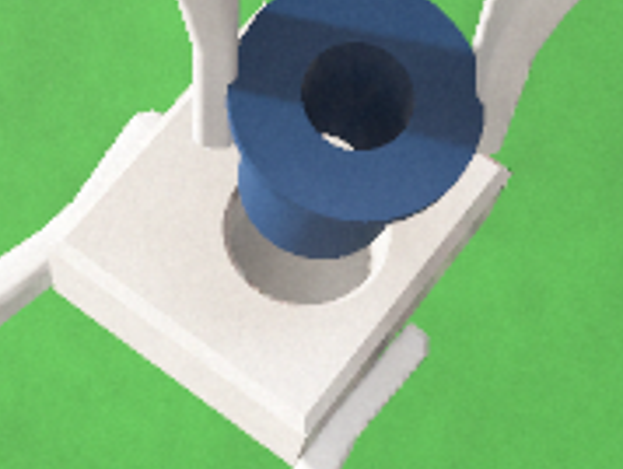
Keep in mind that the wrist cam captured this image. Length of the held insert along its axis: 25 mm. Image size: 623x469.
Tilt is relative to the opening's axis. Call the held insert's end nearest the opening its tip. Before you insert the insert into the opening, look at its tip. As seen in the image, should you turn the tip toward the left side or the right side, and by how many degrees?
The right side, 4 degrees
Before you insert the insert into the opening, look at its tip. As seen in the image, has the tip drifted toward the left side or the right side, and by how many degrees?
The left side, 4 degrees
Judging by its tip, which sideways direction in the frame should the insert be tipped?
Right
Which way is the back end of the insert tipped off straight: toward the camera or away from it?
The back end is tipped toward the camera.
